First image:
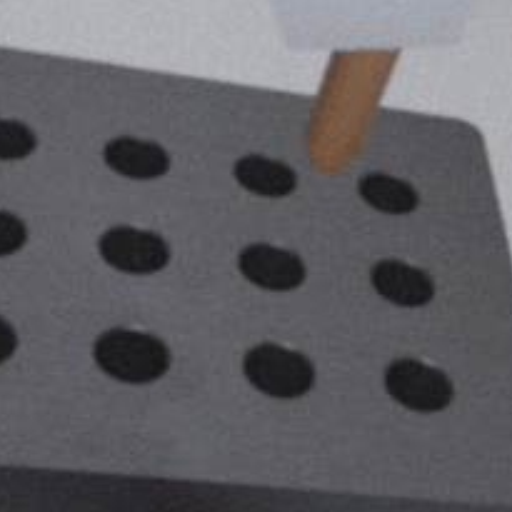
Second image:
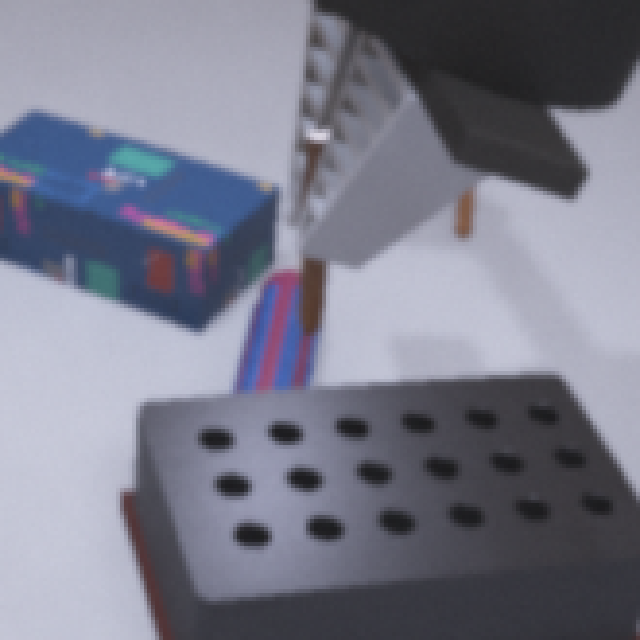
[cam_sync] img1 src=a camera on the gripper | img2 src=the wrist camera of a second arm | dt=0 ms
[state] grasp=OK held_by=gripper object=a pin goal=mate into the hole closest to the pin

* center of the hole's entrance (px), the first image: [279, 369]
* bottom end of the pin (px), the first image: [323, 162]
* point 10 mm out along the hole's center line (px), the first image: [303, 299]
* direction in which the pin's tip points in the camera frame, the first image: [-0.30, 0.62, 0.72]
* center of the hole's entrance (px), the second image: [285, 433]
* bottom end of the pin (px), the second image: [309, 332]
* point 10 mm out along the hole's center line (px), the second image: [290, 392]
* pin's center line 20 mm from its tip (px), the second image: [315, 237]
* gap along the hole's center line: 25 mm
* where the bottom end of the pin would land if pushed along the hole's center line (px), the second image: [296, 437]
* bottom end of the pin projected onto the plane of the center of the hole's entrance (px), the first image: [260, 355]
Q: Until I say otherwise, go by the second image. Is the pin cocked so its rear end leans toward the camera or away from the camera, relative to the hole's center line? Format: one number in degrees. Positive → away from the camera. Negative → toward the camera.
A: 4
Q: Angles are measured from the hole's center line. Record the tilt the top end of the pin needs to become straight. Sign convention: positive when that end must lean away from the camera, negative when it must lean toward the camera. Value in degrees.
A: -4°
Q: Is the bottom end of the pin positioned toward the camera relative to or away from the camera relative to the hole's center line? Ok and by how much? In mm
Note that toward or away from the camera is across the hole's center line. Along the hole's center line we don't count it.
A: 1 mm toward
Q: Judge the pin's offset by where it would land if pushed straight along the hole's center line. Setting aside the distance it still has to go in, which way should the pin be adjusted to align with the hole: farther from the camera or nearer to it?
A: Farther
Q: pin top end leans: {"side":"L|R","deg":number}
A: {"side":"L","deg":3}
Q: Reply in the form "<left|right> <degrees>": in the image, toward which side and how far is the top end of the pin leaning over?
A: left 3
